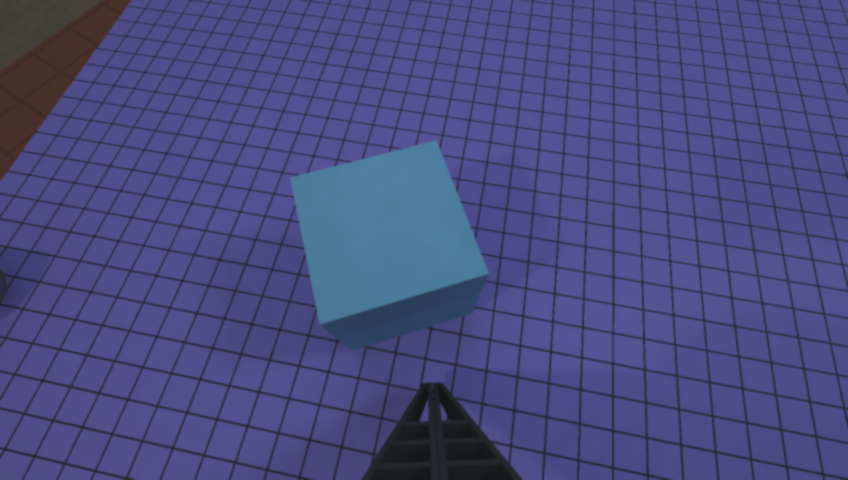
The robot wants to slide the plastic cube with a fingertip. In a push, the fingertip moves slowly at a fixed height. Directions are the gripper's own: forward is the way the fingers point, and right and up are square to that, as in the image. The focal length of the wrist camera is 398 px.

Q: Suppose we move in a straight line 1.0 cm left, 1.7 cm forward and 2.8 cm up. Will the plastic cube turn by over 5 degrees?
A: No

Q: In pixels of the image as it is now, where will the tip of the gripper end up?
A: [403, 300]

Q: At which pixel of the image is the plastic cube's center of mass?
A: [390, 253]
